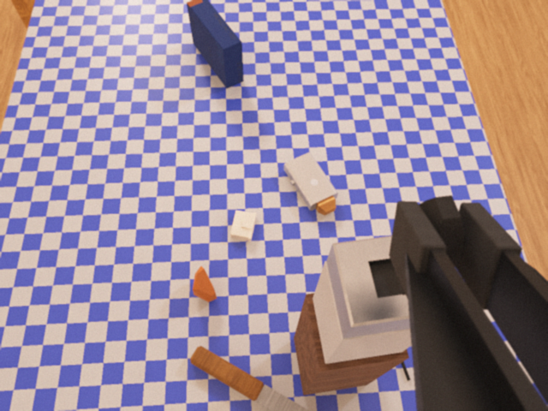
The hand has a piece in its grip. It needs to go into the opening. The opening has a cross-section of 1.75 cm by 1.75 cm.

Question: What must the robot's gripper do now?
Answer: Tilt the piece's rear end 3 deg right and 8 deg toward the bottom of the picture, pivoting on its lower end. Shift the piece 2.0 mm left and 8.8 mm toward the top of the picture. Then guide it straight in.
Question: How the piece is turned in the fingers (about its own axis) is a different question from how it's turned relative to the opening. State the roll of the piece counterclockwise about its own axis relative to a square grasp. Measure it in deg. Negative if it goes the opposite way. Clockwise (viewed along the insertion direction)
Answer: +8
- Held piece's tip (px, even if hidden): (416,275)
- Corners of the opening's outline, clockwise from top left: (367,261), (404,256), (415,292), (377,298)
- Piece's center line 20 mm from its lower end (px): (428,249)
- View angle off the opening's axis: 24 deg
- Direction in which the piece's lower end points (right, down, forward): [0.04, 0.58, 0.81]
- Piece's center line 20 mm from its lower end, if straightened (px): (432,256)
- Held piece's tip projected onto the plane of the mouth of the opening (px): (398,295)
